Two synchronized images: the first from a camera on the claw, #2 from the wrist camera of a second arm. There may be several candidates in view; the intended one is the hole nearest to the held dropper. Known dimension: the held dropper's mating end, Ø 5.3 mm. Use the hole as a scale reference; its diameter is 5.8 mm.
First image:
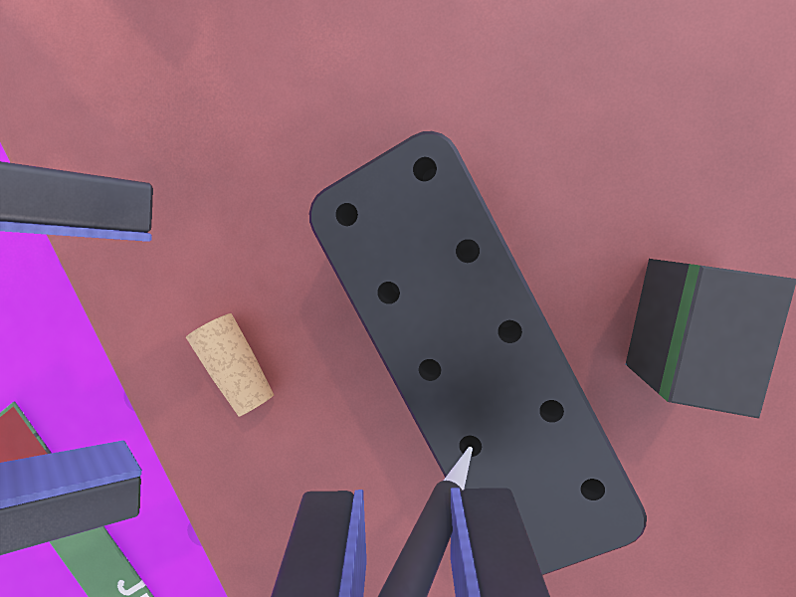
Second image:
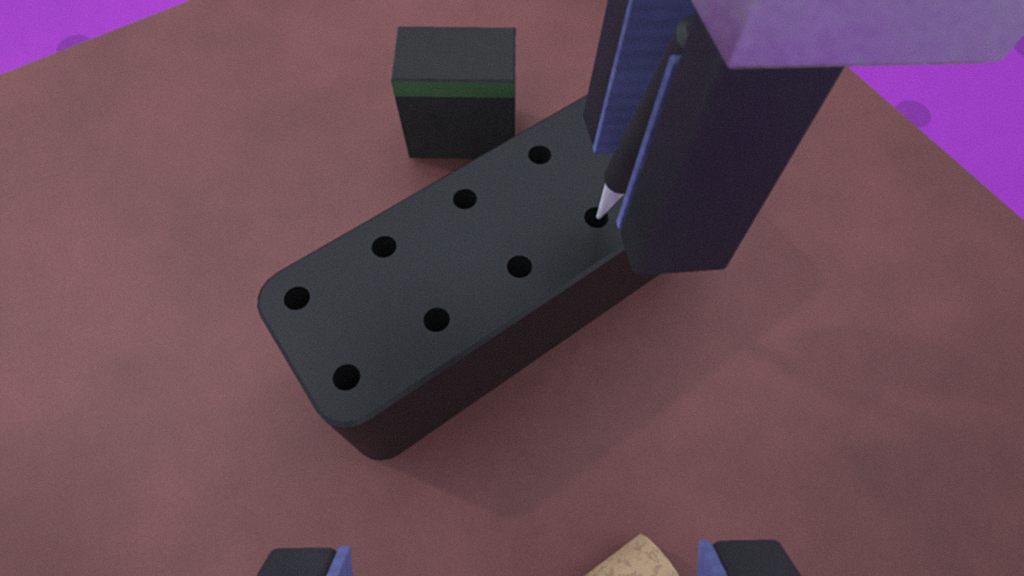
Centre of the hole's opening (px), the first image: (470, 446)
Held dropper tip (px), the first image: (470, 448)
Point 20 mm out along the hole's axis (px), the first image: (468, 487)
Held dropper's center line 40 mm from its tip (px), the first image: (422, 553)
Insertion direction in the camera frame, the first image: [0.17, -0.13, 0.98]
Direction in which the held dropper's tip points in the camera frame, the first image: [0.35, -0.17, 0.92]
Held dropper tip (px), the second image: (598, 216)
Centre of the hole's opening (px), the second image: (596, 217)
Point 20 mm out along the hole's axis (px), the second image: (608, 166)
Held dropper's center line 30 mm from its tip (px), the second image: (631, 158)
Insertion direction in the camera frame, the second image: [0.00, 0.43, 0.90]
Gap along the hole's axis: 0.3 mm
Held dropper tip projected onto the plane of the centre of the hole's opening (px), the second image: (598, 217)
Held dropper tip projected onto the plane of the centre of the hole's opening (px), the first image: (470, 448)

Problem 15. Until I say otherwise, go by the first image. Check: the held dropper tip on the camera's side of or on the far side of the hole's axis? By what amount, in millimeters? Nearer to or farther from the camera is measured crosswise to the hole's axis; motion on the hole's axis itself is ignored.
Far side, 0.5 mm

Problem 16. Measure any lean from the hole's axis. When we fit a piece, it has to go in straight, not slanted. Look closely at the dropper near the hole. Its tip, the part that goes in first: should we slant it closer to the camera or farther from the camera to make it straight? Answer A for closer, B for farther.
B

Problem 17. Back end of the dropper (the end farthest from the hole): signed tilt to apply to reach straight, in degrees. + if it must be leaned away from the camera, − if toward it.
-3°

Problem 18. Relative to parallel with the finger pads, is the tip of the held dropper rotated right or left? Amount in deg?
Right, 20 deg

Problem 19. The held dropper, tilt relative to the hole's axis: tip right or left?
Right
